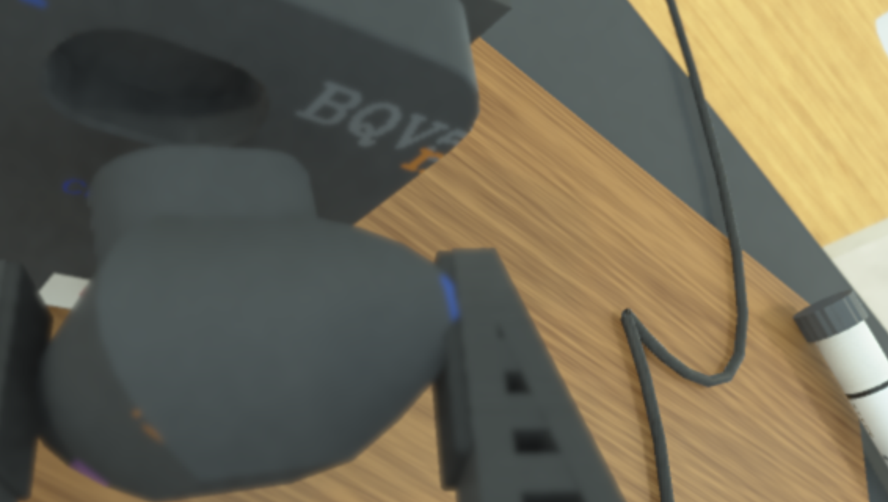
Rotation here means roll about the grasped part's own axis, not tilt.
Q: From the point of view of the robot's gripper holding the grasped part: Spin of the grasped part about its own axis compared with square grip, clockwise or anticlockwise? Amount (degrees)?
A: clockwise, 27°
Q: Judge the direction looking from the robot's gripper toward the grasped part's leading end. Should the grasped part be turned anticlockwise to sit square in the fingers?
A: yes
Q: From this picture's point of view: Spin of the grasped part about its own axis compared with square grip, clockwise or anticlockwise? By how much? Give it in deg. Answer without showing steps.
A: clockwise, 27°
